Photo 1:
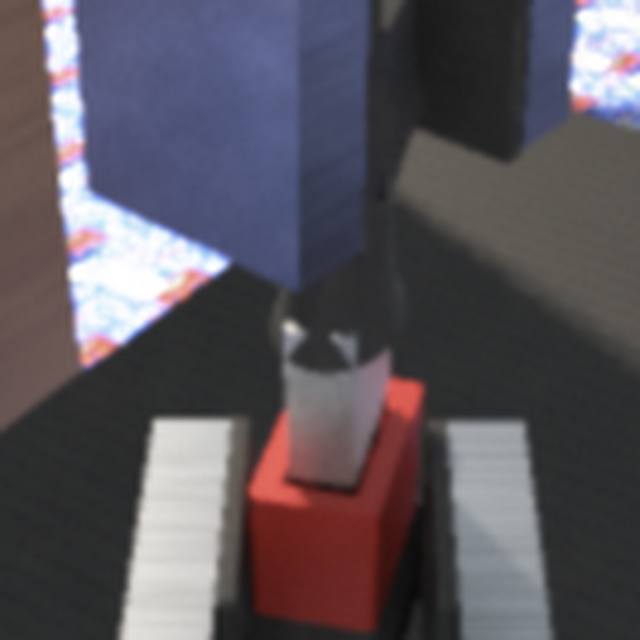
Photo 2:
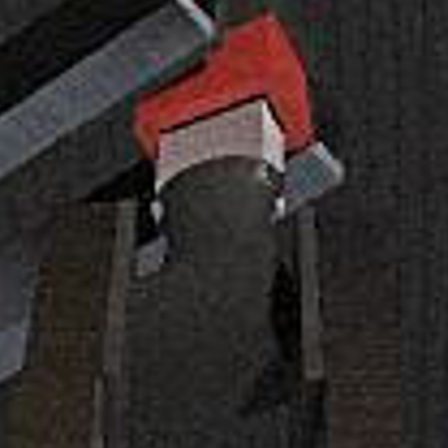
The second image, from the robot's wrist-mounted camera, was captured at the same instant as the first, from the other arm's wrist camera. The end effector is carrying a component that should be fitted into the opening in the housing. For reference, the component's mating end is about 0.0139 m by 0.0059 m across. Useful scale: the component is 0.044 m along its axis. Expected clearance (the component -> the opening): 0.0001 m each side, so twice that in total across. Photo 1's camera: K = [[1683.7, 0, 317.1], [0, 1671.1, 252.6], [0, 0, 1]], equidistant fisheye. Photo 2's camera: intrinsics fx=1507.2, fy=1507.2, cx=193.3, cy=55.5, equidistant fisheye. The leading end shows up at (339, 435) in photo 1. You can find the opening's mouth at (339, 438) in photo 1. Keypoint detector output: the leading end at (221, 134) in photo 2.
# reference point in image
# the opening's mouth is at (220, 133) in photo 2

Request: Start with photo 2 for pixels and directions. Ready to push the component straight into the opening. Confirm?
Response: Yes. It's lined up and straight, so slide it straight in.
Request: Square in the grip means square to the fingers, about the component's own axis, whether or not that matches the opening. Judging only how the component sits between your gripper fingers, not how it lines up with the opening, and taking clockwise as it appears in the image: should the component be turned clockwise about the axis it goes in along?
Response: Yes
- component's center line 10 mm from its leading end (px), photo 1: (339, 345)
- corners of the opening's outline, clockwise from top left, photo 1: (324, 387), (389, 396), (354, 493), (285, 482)
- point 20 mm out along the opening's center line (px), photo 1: (340, 249)
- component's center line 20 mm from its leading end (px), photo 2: (216, 235)
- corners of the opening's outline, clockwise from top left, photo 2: (158, 134), (263, 95), (283, 133), (179, 170)
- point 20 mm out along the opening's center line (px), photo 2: (217, 234)
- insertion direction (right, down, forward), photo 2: [0.03, -0.53, 0.85]
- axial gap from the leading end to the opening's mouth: 0 mm
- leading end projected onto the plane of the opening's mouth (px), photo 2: (221, 133)
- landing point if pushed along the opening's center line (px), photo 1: (339, 437)
